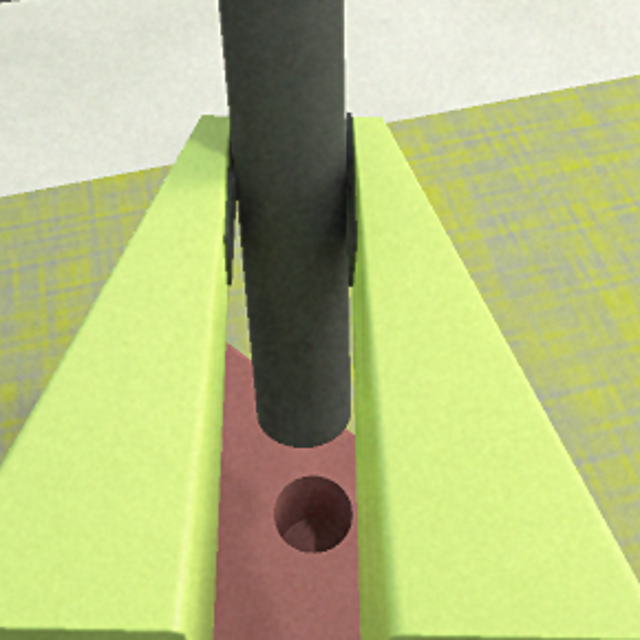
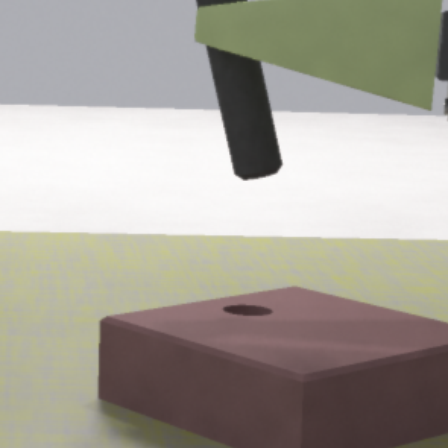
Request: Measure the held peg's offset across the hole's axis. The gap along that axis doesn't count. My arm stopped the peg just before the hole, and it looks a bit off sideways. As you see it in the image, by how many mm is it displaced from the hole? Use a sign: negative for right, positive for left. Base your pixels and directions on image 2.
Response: -2.3 mm

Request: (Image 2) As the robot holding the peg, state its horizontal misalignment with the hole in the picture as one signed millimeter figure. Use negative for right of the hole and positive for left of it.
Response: -2.3 mm

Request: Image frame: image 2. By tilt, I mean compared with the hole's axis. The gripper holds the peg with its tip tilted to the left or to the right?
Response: The tip is tilted to the right.

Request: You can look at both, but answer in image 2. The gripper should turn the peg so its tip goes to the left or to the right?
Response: So the tip goes to the left.

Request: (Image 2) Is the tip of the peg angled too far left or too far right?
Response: Too far right

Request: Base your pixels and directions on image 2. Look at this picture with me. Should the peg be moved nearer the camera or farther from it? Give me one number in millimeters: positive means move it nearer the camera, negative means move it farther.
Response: -0.7 mm
